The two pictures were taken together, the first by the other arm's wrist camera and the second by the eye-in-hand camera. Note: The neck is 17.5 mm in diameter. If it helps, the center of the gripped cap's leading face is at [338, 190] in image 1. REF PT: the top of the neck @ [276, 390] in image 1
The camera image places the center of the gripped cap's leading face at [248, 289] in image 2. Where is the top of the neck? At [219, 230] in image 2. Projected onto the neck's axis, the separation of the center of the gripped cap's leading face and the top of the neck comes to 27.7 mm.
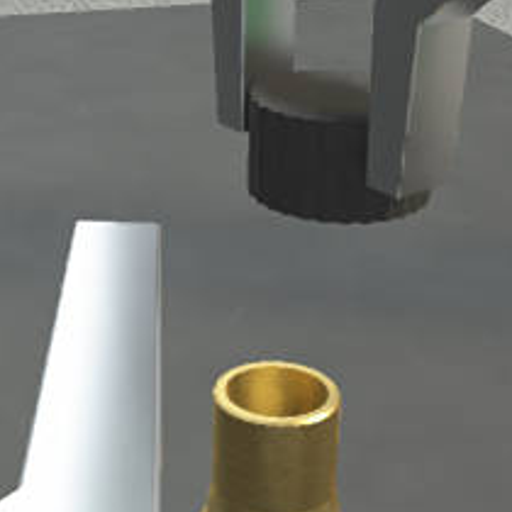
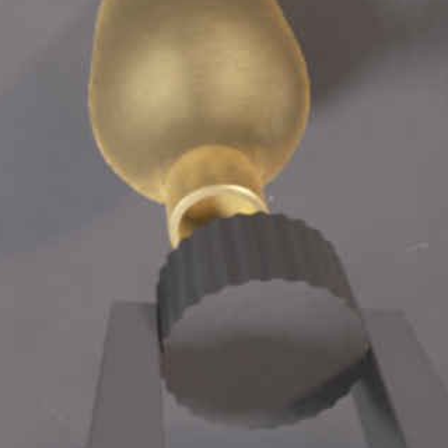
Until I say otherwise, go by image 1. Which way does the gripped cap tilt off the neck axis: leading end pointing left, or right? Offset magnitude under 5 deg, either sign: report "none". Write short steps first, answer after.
Leading end at [338, 190]
10 mm back along its center line: [341, 119]
If it were straight, that would be at [341, 119]
The difference has a component of 0.0 px right
At about 7.58 px/mm, that's 0.0 / 7.58 = 0.0 mm
Its tail end leans asin(0.0 / 10) = 0° that way
=> none
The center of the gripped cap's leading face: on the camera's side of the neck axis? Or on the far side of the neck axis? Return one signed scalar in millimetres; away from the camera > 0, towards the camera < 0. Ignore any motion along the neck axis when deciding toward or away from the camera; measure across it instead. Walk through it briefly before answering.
Image 1: leading end at [338, 190], neck at [276, 390]
Image 2: leading end at [248, 289], neck at [219, 230]
Let g be the gap along the axis, d the offset away from image 1's camera, and s the offset to the right in image 1
s ≈ 7.2 mm
In image 1 it looks 27.2 mm out along the axis: 0.87 g + 0.48 d - 0.01 s = 27.2
In image 2 it looks 8.3 mm out along the axis: 0.57 g - 0.68 d - 0.46 s = 8.3
Solving: g = 27.9 mm, d = 6.3 mm
=> 6.3
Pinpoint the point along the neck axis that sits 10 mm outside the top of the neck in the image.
[279, 325]
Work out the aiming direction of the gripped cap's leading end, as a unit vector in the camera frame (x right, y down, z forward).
[0.00, 0.95, 0.32]
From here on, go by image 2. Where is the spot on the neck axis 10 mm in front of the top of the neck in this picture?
[225, 265]
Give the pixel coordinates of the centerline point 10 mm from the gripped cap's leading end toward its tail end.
[259, 340]
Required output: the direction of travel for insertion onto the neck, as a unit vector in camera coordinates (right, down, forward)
[0.01, -0.59, 0.81]
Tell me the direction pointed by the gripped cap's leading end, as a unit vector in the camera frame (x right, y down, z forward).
[0.01, -0.59, 0.81]
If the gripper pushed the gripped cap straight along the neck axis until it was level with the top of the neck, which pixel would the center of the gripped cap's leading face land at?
[227, 182]
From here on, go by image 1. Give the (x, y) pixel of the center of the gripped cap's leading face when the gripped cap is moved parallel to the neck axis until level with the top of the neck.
[329, 372]
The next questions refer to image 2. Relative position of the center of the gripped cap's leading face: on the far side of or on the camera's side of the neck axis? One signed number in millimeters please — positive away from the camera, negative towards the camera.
-9.1
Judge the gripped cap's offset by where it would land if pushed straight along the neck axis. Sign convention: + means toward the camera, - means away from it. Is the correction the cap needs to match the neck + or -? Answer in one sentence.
The correction is -.
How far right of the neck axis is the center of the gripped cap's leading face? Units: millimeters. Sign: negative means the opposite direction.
2.7
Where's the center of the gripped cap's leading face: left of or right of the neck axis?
Right
